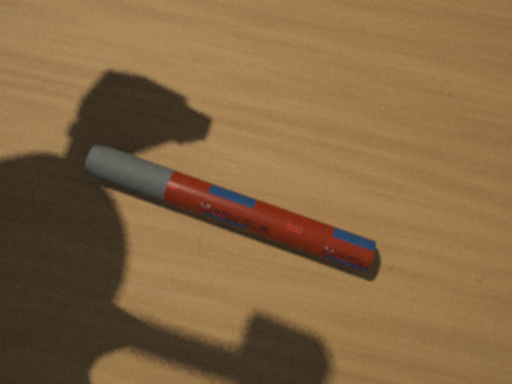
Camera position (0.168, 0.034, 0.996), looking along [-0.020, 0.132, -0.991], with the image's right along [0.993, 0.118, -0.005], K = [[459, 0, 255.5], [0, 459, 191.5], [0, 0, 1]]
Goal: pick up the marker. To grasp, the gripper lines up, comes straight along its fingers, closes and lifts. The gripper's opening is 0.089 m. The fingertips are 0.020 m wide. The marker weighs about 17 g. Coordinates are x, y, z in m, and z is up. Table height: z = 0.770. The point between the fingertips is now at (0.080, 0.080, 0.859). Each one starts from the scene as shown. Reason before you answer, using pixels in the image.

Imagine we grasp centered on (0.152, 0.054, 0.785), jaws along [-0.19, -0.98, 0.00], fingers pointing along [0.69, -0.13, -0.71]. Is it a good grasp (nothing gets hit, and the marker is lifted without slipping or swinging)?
Open fingertips: (197, 300) and (257, 117)
Their height above the table: 0.015 m
Way in: clear.
The fingers overlap it by 0.012 m from their tips.
Width at the pads: 0.015 m
Once gripped, the pads press on it about 5° from head-on.
Weight: about 17 g
Center of mass: (228, 207)
The pads can hold that.
Answer: Yes

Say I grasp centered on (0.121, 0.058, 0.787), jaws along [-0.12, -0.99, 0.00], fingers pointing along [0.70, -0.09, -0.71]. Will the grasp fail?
Open fingertips: (137, 284) and (188, 99)
Their height above the table: 0.017 m
Way in: clear.
The fingers overlap it by 0.009 m from their tips.
Width at the pads: 0.015 m
Once gripped, the pads press on it about 15° from head-on.
Weight: about 17 g
Center of mass: (228, 207)
The pads can hold that.
Answer: No

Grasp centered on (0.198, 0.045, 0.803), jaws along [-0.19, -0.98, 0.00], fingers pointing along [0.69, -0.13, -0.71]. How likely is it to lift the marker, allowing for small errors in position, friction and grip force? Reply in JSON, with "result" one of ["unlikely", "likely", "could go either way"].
Open fingertips: (302, 342) and (362, 138)
Their height above the table: 0.033 m
Way in: clear.
Between the pads: nothing. They close 0.014 m short of it.
Answer: {"result": "unlikely"}

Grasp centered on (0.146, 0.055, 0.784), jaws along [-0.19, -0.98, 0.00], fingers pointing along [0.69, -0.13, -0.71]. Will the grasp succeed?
Open fingertips: (186, 296) and (246, 114)
Their height above the table: 0.014 m
Way in: clear.
The fingers overlap it by 0.014 m from their tips.
Width at the pads: 0.015 m
Once gripped, the pads press on it head-on.
Weight: about 17 g
Center of mass: (228, 207)
The pads can hold that.
Answer: Yes.

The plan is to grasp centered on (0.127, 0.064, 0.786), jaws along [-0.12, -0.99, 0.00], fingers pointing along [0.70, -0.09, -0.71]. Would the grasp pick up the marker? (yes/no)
Open fingertips: (152, 272) and (202, 88)
Their height above the table: 0.016 m
Way in: clear.
The fingers overlap it by 0.010 m from their tips.
Width at the pads: 0.015 m
Once gripped, the pads press on it about 10° from head-on.
Weight: about 17 g
Center of mass: (228, 207)
The pads can hold that.
Answer: yes
